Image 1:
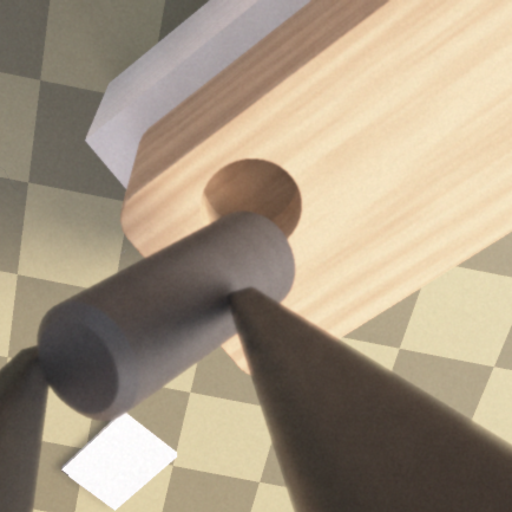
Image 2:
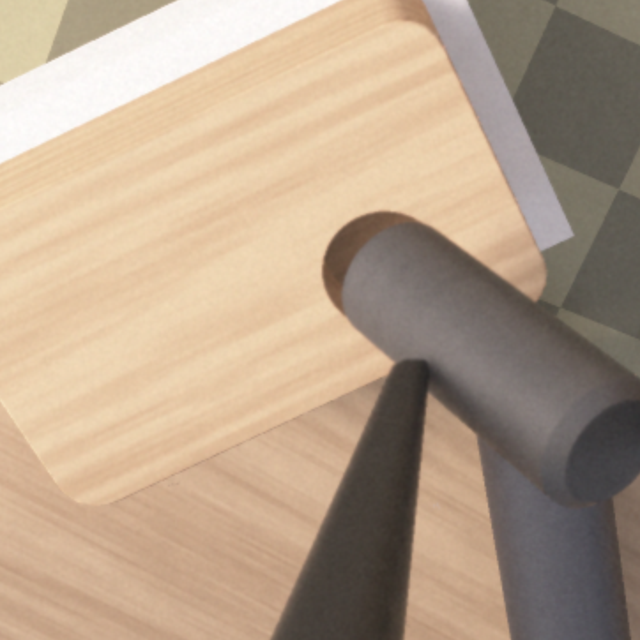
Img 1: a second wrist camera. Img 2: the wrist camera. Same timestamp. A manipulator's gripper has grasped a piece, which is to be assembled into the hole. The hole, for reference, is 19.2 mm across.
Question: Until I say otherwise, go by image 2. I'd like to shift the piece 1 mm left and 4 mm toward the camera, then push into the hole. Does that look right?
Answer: No. That move goes the wrong way. Swing the piece's rear end 27° left and 14° toward the camera, pivoting on its leading end. Move the piece 1 mm left and 4 mm away from the camera. Then slide it straight in.
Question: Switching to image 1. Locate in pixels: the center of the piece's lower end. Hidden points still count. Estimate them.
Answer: x=254, y=258
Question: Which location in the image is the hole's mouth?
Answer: x=251, y=207
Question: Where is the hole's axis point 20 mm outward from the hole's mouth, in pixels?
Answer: x=252, y=250
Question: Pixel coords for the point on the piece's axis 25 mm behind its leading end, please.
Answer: x=177, y=305
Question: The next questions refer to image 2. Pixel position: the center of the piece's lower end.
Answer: x=391, y=275
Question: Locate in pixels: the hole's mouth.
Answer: x=385, y=271
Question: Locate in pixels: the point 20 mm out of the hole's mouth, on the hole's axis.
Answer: x=391, y=316
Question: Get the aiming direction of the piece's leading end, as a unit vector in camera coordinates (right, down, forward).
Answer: [-0.59, -0.47, 0.66]
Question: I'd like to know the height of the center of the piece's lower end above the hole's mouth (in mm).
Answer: 14
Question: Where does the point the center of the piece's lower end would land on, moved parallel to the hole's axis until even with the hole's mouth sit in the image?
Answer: x=386, y=245
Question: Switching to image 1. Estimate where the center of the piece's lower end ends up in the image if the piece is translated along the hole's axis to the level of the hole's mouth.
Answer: x=253, y=227
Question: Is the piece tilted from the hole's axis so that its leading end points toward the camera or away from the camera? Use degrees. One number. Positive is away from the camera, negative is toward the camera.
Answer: 6
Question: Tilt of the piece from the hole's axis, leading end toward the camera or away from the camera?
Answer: Away
